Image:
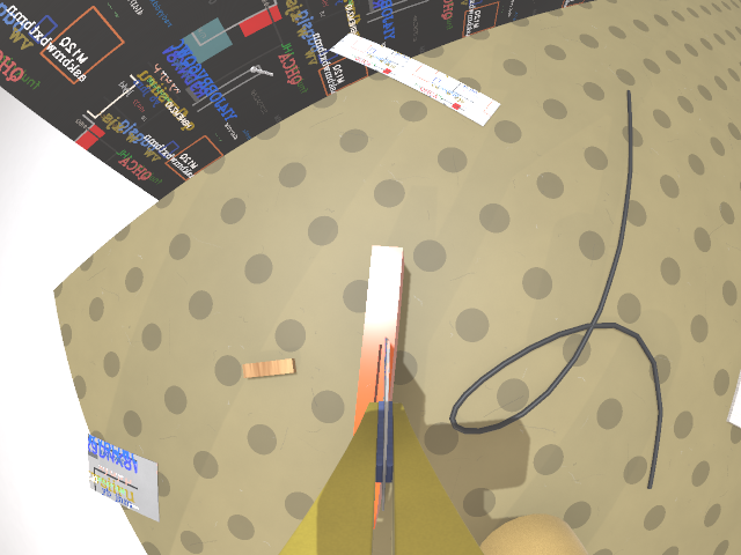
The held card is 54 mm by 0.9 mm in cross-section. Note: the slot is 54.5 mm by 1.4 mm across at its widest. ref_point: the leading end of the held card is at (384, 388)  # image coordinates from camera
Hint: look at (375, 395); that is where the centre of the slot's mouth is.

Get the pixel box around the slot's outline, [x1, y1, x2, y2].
[369, 346, 381, 442]

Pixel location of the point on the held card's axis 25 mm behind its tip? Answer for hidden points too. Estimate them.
(384, 396)

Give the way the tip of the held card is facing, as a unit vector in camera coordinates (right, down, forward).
[0.03, 0.16, 0.99]

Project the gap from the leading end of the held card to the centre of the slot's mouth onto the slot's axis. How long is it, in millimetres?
Can't tell exactly when looking along the axis: about 0 to 6 mm. A side view would settle it.

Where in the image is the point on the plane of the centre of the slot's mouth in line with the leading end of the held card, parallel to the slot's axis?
(384, 388)

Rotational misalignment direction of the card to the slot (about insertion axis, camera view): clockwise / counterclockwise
counterclockwise

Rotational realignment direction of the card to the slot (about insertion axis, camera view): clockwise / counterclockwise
clockwise

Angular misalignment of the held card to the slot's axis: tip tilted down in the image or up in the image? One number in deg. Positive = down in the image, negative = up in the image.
-4

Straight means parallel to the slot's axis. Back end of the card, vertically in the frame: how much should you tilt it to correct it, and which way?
4°, up

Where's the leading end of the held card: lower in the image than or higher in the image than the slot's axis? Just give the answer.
higher

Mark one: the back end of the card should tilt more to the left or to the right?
left
